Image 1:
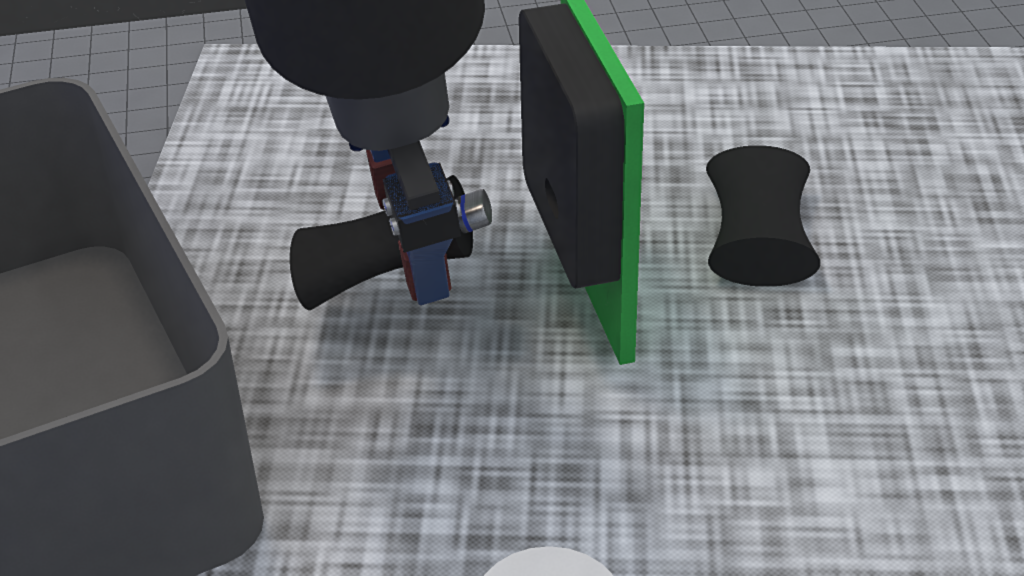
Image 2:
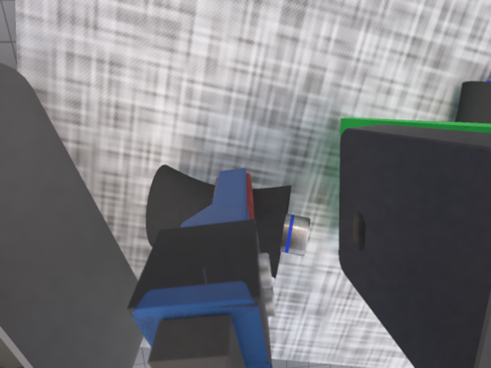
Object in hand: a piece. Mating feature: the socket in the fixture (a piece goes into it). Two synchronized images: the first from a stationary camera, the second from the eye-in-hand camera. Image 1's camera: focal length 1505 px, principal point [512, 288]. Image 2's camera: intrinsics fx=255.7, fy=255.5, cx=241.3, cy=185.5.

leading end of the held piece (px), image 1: [487, 206]
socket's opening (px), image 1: [551, 198]
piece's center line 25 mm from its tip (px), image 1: [420, 228]
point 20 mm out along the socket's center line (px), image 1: [495, 208]
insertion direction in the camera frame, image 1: [0.97, -0.18, 0.17]
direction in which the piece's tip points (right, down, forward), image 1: [0.93, -0.31, -0.20]
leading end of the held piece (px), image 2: [307, 237]
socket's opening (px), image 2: [359, 231]
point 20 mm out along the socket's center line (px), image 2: [313, 236]
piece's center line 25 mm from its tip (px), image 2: [249, 225]
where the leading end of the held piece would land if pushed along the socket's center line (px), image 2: [360, 230]
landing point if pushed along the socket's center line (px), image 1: [551, 195]

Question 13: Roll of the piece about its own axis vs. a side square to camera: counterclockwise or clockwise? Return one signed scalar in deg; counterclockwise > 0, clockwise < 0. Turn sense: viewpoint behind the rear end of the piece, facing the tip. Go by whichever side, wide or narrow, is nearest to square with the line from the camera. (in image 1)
-29

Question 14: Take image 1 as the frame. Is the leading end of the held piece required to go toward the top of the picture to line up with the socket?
no

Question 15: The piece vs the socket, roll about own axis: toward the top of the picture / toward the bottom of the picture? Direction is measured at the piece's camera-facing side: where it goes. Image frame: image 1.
up

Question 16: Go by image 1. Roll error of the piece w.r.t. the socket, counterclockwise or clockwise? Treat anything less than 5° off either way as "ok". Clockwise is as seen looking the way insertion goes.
counterclockwise

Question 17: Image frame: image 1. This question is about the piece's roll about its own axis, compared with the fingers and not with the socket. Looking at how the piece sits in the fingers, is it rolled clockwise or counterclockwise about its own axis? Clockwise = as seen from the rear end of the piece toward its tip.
counterclockwise

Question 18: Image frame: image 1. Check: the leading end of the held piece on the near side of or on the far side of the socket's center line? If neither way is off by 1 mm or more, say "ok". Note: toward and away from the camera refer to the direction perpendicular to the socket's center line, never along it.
ok

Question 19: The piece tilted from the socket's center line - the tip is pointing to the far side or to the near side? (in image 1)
near side

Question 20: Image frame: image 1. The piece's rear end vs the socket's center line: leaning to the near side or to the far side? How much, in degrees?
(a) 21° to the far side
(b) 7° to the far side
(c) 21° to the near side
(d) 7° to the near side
a

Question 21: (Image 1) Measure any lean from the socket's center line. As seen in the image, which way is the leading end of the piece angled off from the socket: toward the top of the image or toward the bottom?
top

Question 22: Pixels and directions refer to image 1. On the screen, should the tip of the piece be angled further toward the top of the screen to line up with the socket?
No
